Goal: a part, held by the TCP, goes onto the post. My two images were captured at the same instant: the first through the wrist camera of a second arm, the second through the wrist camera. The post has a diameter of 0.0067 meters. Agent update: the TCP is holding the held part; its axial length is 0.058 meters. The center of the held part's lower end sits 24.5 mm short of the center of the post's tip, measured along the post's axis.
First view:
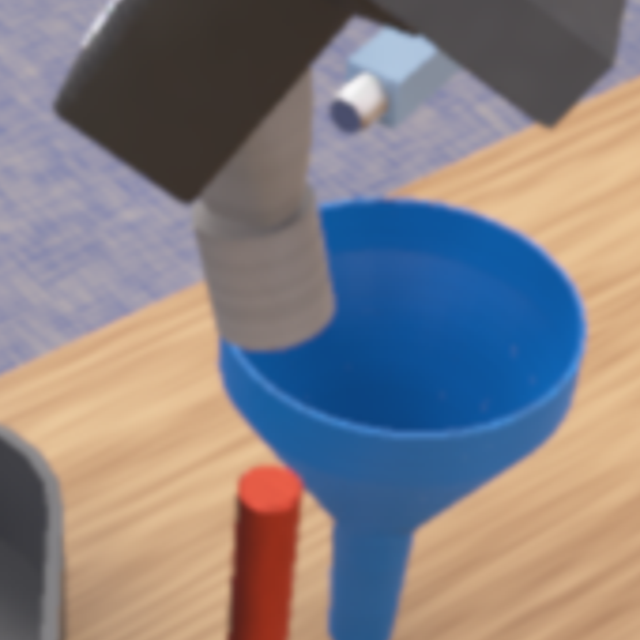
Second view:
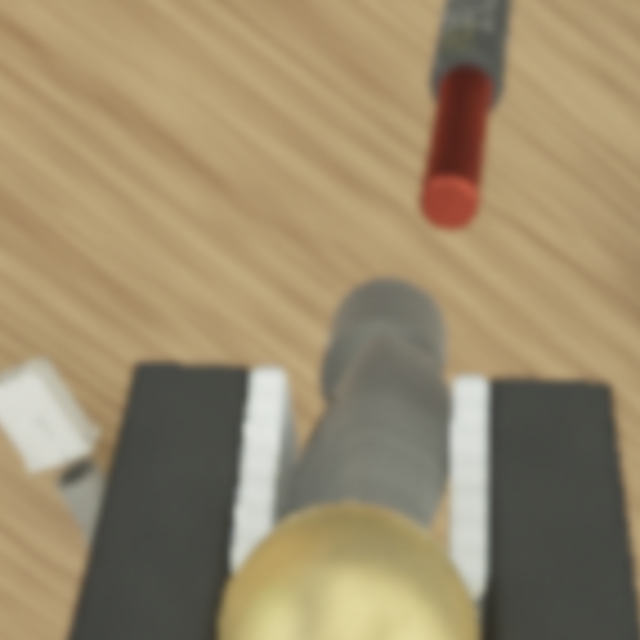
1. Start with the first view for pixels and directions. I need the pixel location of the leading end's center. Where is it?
(274, 316)

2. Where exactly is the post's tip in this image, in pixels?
(270, 484)

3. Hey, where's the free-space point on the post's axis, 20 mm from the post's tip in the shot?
(283, 329)

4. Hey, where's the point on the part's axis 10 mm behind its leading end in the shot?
(256, 221)

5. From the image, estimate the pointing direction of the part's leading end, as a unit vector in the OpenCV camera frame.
[0.19, 0.71, 0.68]

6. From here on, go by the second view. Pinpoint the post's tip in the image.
(448, 206)

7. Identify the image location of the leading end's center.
(388, 332)

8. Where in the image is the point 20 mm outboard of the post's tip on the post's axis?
(432, 311)

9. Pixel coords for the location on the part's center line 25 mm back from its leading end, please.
(373, 450)

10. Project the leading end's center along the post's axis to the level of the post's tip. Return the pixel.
(413, 201)

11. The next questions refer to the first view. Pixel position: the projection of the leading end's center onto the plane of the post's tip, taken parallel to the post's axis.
(259, 509)

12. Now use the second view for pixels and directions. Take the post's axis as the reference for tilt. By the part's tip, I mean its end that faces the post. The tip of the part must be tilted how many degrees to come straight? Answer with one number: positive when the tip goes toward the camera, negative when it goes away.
+14°

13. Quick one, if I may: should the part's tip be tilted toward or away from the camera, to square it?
Toward

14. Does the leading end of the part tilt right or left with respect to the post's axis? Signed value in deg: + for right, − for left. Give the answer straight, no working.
-2

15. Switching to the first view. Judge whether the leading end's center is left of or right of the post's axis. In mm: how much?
0.9 mm left

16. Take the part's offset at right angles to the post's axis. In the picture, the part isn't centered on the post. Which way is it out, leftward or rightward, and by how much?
Leftward, 0.9 mm
